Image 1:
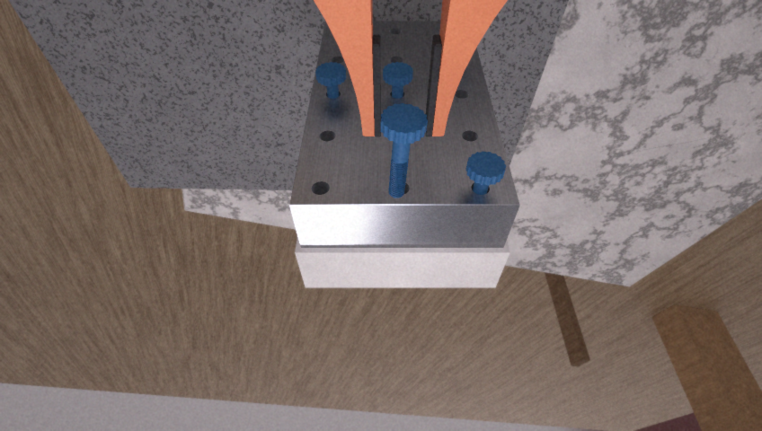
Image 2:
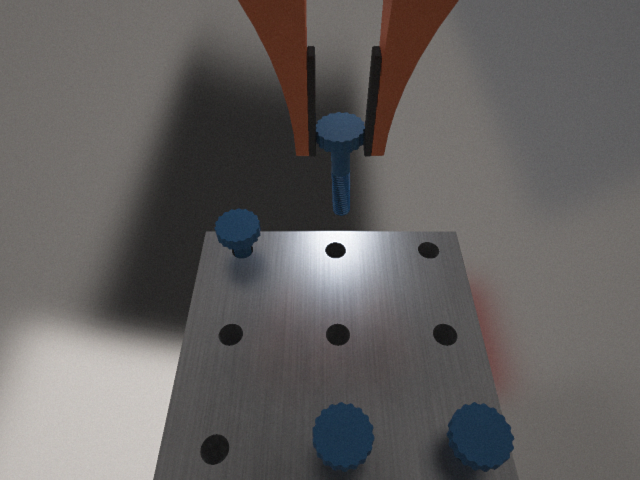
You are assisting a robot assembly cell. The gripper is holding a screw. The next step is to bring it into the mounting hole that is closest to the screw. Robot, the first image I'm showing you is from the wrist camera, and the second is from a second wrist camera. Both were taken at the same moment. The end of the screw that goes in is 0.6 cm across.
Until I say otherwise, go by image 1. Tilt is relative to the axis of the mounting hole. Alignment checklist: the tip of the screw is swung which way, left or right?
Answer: left
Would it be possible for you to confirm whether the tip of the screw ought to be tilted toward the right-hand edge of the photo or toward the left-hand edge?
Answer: It ought to be tilted toward the right-hand edge.
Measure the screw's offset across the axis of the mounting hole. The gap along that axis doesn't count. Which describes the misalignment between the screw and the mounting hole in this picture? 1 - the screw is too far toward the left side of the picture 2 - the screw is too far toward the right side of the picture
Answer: 1
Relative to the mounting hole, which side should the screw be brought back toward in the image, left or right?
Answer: Right
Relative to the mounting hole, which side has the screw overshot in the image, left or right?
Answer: Left
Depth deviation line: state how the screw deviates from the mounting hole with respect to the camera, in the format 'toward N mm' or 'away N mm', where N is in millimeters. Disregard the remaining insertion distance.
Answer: toward 10.7 mm
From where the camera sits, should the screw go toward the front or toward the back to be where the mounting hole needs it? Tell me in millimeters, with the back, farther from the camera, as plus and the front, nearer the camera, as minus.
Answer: +10.7 mm
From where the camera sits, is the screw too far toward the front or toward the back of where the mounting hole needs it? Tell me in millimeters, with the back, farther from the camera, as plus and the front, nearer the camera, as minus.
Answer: -10.7 mm
